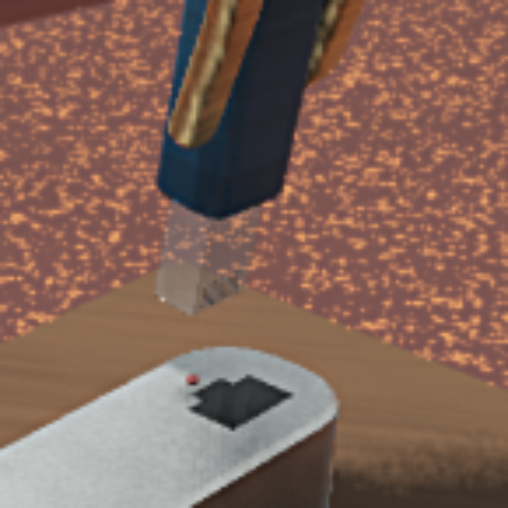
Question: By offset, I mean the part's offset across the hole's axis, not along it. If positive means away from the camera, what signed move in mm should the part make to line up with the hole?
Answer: -13 mm
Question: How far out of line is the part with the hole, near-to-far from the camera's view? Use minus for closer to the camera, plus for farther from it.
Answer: +13 mm
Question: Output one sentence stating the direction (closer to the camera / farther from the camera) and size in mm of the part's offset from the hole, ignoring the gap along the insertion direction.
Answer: The part is 13 mm farther from the camera.
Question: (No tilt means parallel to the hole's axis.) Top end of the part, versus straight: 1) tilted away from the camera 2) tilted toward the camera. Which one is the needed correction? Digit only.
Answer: 1
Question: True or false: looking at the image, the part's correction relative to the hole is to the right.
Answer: True
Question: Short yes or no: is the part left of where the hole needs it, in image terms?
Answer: Yes
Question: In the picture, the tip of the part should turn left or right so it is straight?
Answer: right
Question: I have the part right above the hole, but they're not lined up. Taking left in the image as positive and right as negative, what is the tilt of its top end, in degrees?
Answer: -8°
